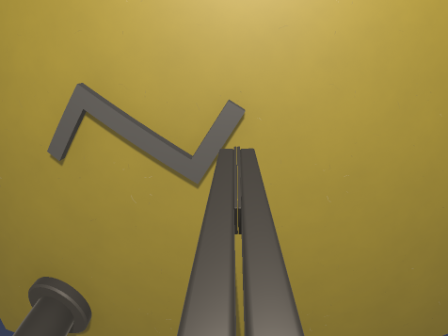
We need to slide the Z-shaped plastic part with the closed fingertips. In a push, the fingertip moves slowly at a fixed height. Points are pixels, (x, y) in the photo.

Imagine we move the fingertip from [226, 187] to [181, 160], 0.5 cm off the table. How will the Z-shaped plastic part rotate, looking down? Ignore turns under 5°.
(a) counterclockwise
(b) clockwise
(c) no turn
c
